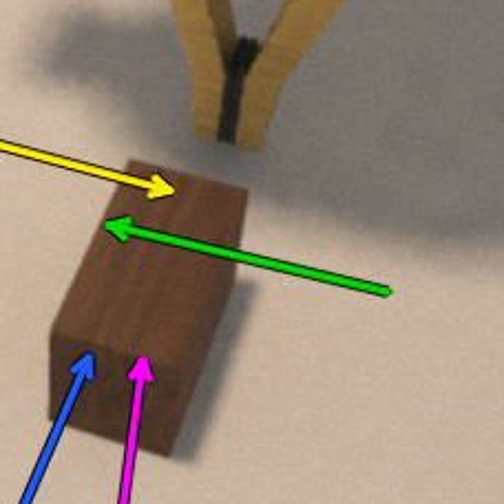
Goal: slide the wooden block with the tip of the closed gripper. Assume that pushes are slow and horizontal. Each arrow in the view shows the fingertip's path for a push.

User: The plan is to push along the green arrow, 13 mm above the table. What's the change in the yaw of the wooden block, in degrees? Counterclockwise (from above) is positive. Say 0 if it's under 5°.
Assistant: 61
